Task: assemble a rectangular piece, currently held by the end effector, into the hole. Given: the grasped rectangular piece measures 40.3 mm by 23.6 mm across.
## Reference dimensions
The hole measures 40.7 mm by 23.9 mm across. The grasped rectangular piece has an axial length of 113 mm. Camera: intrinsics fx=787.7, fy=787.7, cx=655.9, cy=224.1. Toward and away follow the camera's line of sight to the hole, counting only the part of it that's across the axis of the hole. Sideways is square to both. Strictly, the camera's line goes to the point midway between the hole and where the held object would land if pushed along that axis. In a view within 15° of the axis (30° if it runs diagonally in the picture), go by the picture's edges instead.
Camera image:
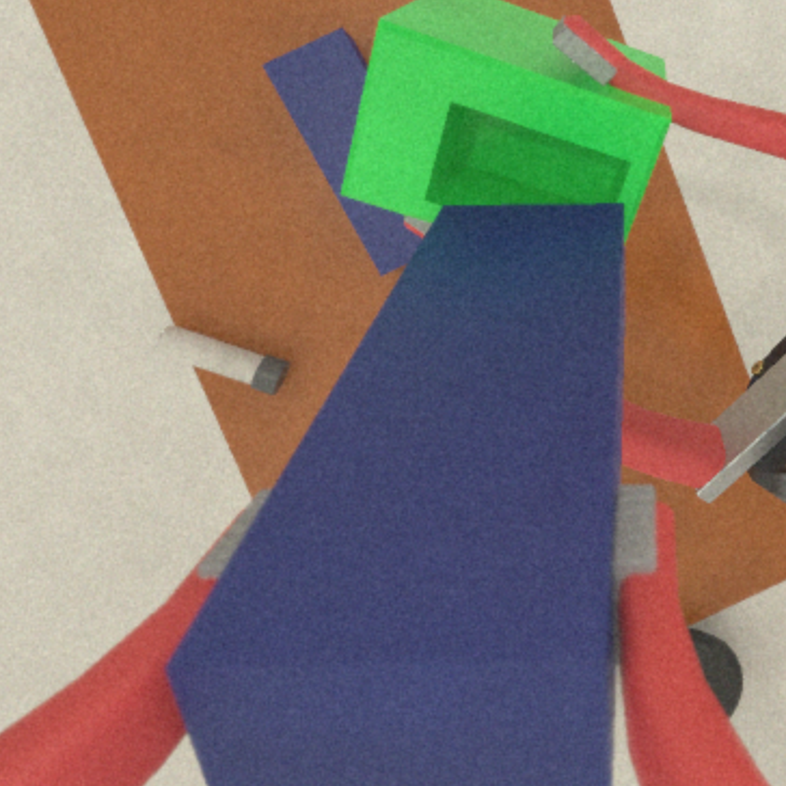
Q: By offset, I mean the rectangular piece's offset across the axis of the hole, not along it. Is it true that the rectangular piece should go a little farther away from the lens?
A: No
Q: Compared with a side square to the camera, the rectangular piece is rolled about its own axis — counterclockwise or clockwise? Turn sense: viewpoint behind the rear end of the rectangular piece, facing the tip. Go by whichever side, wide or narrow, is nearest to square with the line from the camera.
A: Counterclockwise
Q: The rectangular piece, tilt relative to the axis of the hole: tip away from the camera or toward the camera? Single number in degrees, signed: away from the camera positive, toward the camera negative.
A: 0
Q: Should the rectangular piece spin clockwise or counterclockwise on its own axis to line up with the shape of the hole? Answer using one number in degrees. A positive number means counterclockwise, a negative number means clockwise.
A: -20
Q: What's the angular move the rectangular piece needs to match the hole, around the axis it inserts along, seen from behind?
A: 20 degrees clockwise
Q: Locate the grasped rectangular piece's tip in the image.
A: [536, 251]
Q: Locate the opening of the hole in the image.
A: [527, 181]
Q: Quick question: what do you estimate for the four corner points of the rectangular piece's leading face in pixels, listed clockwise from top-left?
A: [442, 205], [623, 203], [625, 296], [453, 298]
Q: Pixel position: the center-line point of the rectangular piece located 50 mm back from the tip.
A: [502, 377]
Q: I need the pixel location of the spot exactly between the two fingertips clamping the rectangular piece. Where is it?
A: [461, 533]
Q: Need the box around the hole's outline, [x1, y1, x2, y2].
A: [424, 101, 631, 255]
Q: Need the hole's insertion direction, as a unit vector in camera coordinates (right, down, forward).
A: [-0.02, -0.39, 0.92]
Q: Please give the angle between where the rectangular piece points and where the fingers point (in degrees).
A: 9°
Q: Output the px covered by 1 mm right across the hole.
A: 4.6
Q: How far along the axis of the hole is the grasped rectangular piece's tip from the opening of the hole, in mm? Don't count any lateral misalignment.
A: 0.3 mm
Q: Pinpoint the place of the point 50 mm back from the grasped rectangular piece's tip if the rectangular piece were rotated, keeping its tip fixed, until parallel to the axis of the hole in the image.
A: [500, 376]
